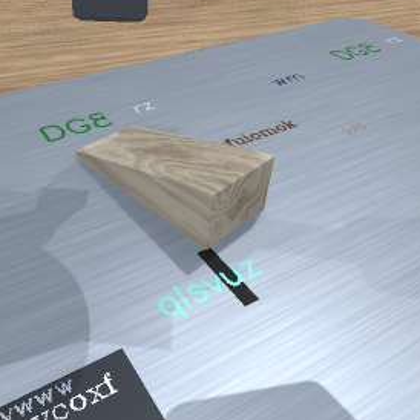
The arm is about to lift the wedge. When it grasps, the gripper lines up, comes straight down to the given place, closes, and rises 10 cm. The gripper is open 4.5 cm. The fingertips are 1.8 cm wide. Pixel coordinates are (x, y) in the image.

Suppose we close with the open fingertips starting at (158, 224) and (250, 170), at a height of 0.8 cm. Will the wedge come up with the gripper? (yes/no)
yes
